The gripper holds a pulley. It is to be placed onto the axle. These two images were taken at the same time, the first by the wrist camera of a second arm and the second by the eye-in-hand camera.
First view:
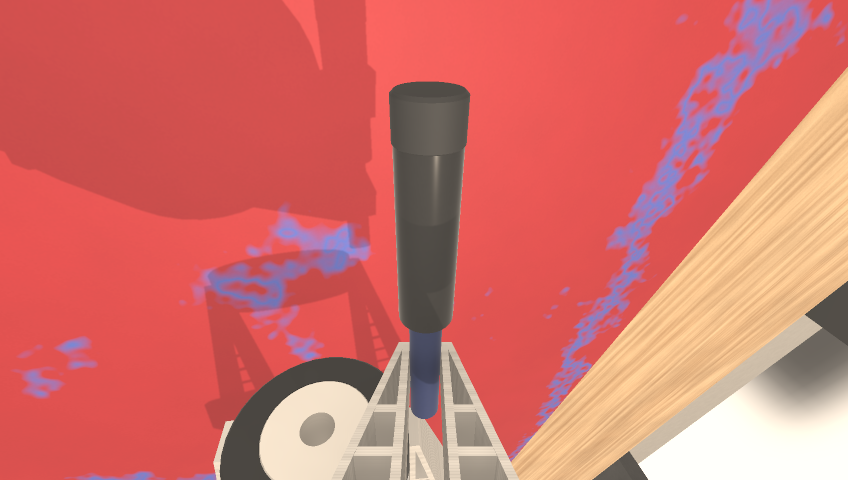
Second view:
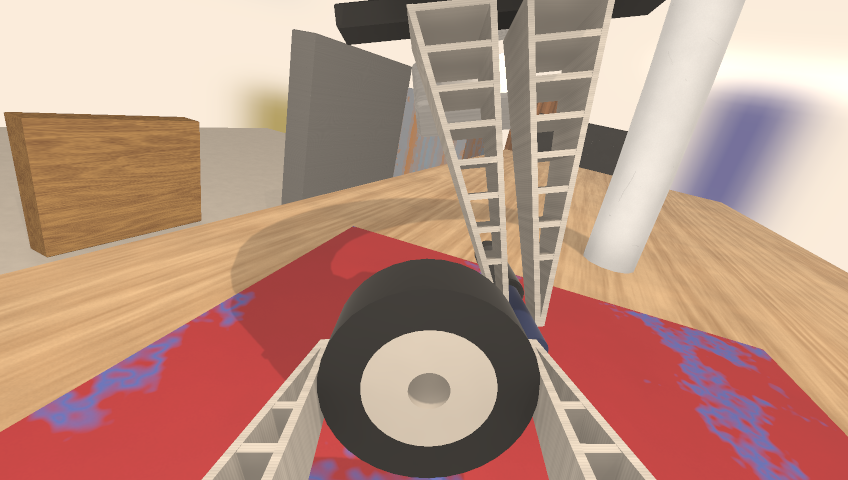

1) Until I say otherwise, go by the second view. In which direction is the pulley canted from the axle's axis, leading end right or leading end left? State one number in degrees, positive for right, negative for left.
-1
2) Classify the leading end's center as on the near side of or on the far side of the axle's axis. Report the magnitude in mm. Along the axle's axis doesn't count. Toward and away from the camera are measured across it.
Near side, 9.5 mm
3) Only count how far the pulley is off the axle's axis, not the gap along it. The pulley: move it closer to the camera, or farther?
Farther
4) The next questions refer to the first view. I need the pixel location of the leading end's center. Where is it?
x=317, y=428
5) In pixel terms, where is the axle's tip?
x=424, y=405
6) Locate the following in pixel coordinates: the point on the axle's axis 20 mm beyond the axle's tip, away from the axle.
x=423, y=446
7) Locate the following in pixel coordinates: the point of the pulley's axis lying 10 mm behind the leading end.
x=323, y=449
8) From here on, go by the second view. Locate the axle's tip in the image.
x=534, y=350
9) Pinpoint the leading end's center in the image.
x=427, y=343
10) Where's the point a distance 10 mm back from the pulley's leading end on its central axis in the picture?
x=428, y=368
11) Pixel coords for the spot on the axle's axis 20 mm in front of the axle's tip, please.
x=561, y=406
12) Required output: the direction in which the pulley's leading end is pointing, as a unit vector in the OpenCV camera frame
[-0.02, -0.28, 0.96]
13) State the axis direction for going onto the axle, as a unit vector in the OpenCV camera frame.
[0.01, -0.28, 0.96]
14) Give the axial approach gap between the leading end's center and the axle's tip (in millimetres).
1.7 mm
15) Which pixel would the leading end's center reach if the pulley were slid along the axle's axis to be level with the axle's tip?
x=427, y=340
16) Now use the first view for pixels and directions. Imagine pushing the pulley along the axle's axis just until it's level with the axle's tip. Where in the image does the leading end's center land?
x=316, y=424
